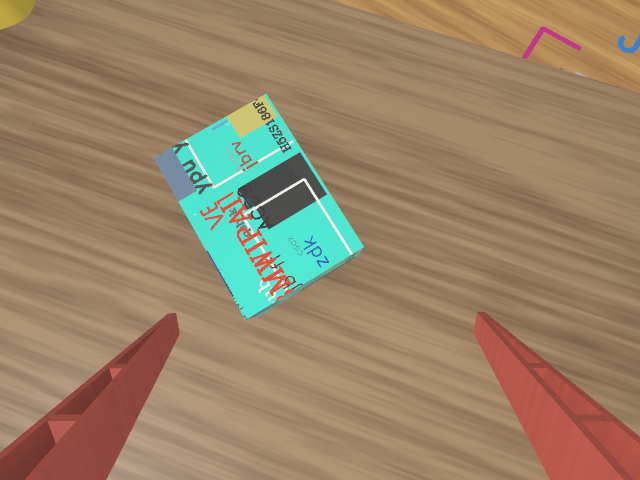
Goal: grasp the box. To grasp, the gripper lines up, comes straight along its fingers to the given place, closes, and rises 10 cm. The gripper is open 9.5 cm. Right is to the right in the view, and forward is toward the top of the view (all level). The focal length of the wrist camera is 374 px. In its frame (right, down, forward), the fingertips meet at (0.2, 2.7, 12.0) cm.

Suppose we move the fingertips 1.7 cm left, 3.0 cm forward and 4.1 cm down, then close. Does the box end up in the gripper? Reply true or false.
true

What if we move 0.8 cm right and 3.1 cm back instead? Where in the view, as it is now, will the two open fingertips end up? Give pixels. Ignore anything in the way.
(196, 425) and (506, 426)

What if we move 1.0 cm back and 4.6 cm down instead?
(217, 341) and (435, 340)

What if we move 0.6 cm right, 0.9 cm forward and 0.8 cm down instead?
(205, 295) and (481, 294)

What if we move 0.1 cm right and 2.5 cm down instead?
(205, 319) and (453, 318)

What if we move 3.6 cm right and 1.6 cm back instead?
(290, 375) and (596, 374)
